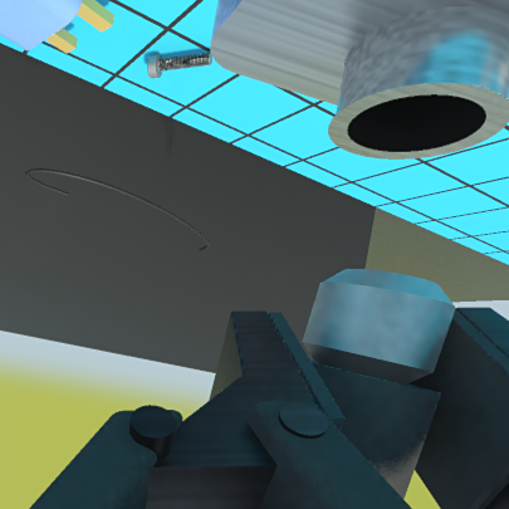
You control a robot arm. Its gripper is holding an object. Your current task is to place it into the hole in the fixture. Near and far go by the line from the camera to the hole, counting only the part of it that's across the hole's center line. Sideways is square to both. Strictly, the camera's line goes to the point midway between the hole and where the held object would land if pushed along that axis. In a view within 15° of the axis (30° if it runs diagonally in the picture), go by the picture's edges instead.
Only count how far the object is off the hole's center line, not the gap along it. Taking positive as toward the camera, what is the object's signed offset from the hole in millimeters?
+5.3 mm

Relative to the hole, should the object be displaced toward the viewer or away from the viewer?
Away from the viewer

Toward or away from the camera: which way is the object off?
Toward the camera

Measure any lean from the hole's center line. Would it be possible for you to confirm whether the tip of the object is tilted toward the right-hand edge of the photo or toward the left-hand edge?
It is tilted toward the right-hand edge.

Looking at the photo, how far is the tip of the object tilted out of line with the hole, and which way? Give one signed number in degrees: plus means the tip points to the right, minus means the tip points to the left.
7°

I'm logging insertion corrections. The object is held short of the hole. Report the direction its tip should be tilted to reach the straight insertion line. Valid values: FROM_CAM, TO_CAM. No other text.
FROM_CAM
